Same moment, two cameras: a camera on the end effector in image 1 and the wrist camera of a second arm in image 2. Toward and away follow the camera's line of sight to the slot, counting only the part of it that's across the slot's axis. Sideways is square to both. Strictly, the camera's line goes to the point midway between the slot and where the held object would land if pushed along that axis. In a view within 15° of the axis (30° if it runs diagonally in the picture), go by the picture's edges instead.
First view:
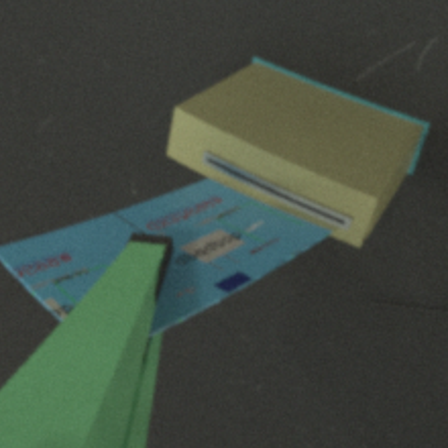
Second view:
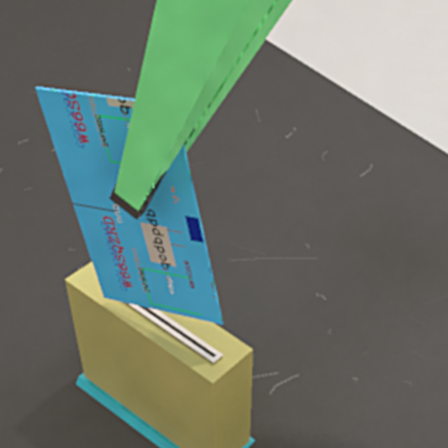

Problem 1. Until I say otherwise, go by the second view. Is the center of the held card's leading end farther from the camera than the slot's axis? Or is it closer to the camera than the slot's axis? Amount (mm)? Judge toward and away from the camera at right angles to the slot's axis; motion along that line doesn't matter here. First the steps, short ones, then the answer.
The second view: leading end at (162, 310), slot at (162, 320)
The first view: leading end at (265, 204), slot at (272, 191)
Let g be the gap along the axis, d the offset away from the second view's camera, and s the offset to the right in the second view
s ≈ 0.1 mm
In the second view it looks 3.7 mm out along the axis: 0.68 g + 0.73 d = 3.7
In the first view it looks 1.6 mm across the axis (right is positive): -0.95 d + 0.3 s = 1.6
Solving: g = 7.2 mm, d = -1.7 mm
=> closer, 1.7 mm
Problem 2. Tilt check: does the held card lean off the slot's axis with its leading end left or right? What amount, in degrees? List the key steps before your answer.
Leading end at (162, 310)
50 mm back along its center line: (130, 195)
If it were straight, that would be at (153, 208)
The difference has a component of 22.0 px left
At about 3.0 px/mm, that's 22.0 / 3.0 = 7.3 mm
Its rear end leans asin(7.3 / 50) = 8° that way, so its leading end points right
=> right, 8 deg
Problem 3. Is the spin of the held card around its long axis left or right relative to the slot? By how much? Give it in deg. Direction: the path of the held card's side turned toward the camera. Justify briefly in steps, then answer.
Across its leading end, its midline runs from (107, 298) to (219, 323)
Matched to the slot, that would run from (117, 290) to (210, 332)
So it's rolled about 13° right
=> right, 13 deg
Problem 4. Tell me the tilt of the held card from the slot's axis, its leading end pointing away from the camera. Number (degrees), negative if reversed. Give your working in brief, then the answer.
Leading end at (162, 310)
50 mm back along its center line: (130, 195)
If it were straight, that would be at (153, 208)
The difference has a component of 17.5 px farther from the camera
At about 1.9 px/mm, that's 17.5 / 1.9 = 9.2 mm
Its rear end leans asin(9.2 / 50) = 11° that way, so its leading end points closer to the camera
=> -11
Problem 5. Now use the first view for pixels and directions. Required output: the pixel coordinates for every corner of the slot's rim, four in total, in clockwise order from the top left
(208, 157), (344, 220), (342, 224), (207, 161)
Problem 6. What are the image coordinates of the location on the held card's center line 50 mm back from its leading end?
(149, 258)
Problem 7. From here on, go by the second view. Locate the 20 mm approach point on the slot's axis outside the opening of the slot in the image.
(159, 283)
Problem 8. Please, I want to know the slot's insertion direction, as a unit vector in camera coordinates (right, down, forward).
[-0.10, 0.64, 0.76]
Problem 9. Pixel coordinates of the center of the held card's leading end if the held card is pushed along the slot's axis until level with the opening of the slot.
(163, 323)
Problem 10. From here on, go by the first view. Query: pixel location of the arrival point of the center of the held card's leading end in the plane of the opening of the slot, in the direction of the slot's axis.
(275, 195)
